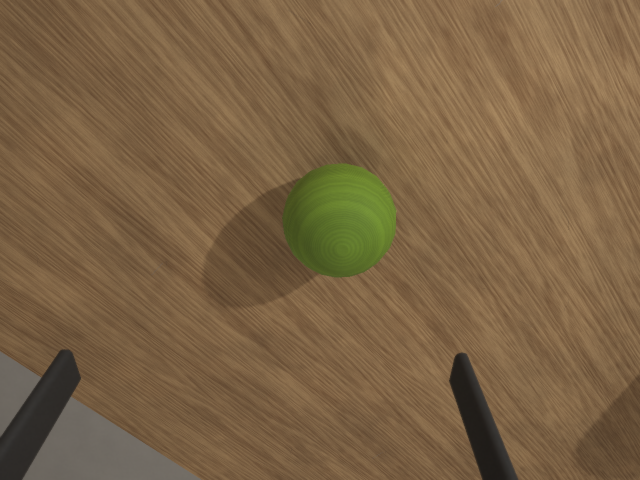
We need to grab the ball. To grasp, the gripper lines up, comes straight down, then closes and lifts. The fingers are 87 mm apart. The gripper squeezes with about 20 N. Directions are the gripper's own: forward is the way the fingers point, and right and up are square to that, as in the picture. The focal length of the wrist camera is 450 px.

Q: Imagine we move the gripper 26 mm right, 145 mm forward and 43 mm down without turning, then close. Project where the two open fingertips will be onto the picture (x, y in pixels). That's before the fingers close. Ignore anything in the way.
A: (262, 229) and (416, 231)

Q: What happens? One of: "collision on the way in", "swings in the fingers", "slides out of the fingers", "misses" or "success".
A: success
